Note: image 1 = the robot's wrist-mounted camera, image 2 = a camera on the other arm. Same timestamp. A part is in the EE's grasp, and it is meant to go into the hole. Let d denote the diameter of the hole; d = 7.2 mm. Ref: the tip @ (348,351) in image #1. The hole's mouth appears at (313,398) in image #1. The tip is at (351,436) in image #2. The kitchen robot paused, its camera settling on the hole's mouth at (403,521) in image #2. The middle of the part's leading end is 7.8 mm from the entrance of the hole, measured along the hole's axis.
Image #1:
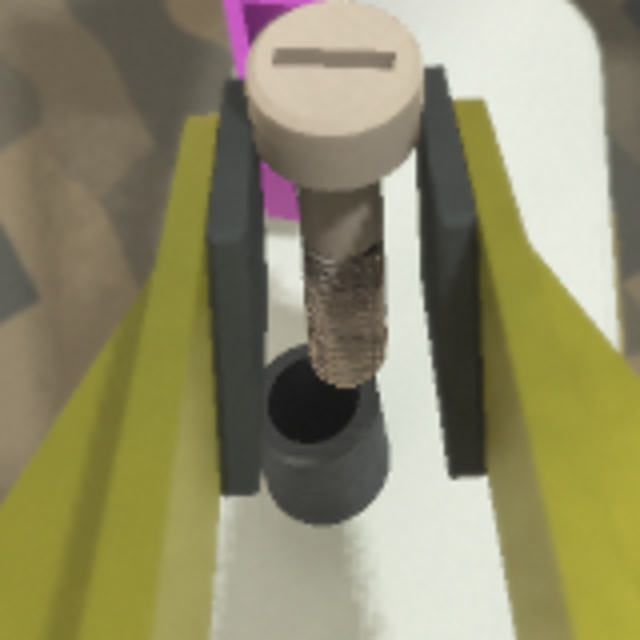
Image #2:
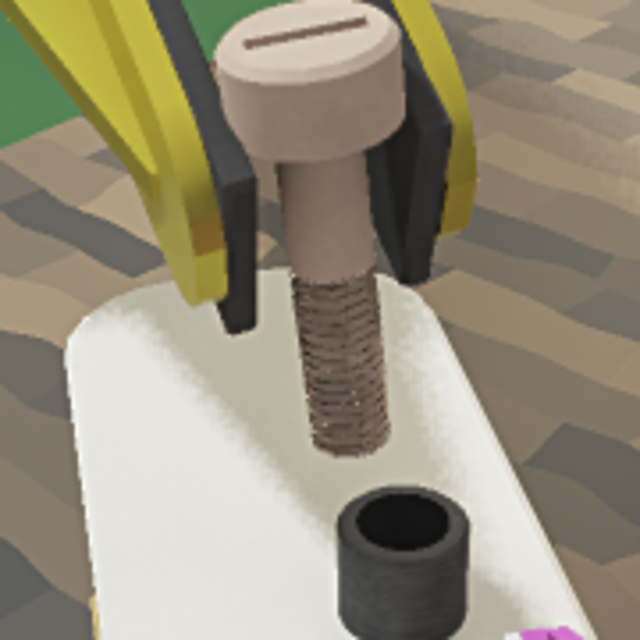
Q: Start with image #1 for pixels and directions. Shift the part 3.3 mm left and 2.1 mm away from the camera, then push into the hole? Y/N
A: No. Swing the part's tail end 5 deg left, pivoting on its tip. Then make that move, and push it straight in.
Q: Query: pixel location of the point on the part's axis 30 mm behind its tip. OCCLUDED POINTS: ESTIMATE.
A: (334,67)
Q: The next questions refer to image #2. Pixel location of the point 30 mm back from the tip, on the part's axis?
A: (307,46)
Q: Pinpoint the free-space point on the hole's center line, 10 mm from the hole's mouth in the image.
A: (405,412)
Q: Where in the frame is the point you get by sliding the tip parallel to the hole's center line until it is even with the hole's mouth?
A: (352,520)
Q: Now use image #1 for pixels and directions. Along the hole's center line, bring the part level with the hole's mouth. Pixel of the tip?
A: (360,411)
